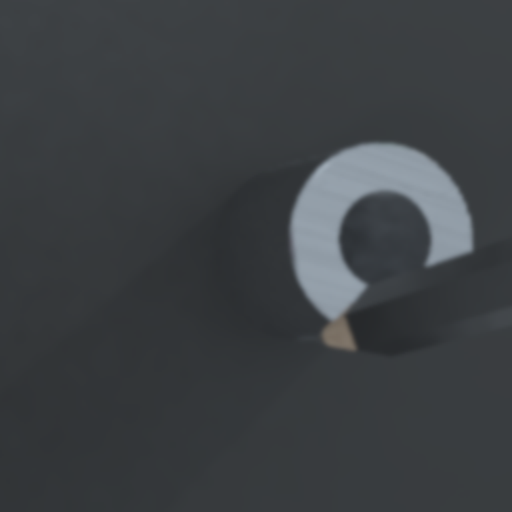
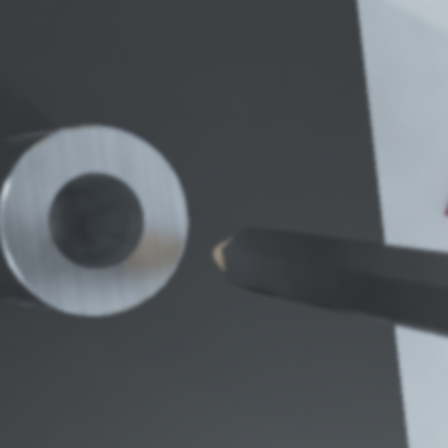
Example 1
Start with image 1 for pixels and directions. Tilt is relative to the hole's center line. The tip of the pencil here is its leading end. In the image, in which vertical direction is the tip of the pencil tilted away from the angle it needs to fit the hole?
Down
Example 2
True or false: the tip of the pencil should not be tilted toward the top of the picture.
False
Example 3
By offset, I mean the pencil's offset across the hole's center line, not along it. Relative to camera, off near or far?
Near
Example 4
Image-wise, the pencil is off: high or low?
Low
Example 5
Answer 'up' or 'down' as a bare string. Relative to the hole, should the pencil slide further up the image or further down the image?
up
